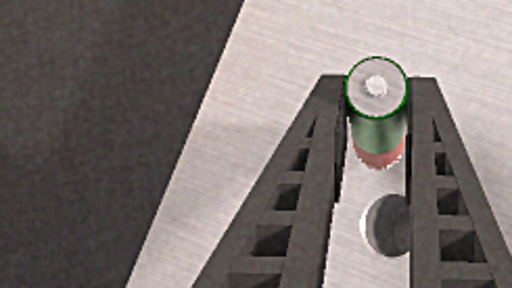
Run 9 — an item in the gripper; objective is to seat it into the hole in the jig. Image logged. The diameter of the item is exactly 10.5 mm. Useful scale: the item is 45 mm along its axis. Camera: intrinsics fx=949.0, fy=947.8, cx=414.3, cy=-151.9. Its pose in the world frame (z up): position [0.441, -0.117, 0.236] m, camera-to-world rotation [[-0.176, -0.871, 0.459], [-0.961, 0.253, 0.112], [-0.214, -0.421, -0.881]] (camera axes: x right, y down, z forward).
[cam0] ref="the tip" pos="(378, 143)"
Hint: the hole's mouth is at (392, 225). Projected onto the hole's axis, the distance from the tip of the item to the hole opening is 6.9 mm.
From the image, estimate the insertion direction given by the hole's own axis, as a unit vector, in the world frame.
[0.00, 0.00, -1.00]
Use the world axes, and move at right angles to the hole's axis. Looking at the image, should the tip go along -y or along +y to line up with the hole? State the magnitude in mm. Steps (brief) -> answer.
Move right ≈ 1.3 mm, along [-0.18, -0.98, 0.00]
Move down in the image ≈ 15.1 mm, along [-0.98, 0.18, 0.00]
y: 1.3 × -0.98 + 15.1 × 0.18 = 1.4 mm
So: +y, 1.4 mm
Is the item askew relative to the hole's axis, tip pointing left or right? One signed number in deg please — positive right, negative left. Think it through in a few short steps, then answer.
Tip at (378, 143)
30 mm back along its center line: (377, 107)
If it were straight, that would be at (336, 118)
The difference has a component of 39.0 px right
At about 5.49 px/mm, that's 39.0 / 5.49 = 7.1 mm
Its back end leans asin(7.1 / 30) = 14° that way, so its tip points left
So: -14
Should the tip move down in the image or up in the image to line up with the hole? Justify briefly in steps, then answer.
Tip at (378, 143), hole at (392, 225)
Gap along the axis ≈ 6.9 mm
Pushed straight in, it lands at (387, 148)
Its miss has a component of 76.9 px up in the image
Scale that way ≈ 5.1 px/mm
Offset = 76.9 / 5.1 = 15.1 mm
So: down
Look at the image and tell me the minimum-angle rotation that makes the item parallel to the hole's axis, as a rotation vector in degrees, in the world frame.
[-14, -1, 0]
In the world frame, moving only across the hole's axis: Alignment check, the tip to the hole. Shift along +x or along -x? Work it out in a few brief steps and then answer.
Move right ≈ 1.3 mm, along [-0.18, -0.98, 0.00]
Move down in the image ≈ 15.1 mm, along [-0.98, 0.18, 0.00]
x: 1.3 × -0.18 + 15.1 × -0.98 = -15.0 mm
So: -x
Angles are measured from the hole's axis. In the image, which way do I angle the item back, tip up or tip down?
Tip up
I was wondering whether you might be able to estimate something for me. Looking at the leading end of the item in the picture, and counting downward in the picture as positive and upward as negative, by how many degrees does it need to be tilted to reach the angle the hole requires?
-3°
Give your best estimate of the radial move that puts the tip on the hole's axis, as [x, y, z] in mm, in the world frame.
[-15.1, 1.5, 0.0]
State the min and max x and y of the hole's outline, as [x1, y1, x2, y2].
[363, 193, 421, 257]
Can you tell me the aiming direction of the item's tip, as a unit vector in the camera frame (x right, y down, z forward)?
[-0.02, 0.48, 0.88]
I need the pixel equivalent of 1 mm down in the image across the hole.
5.3
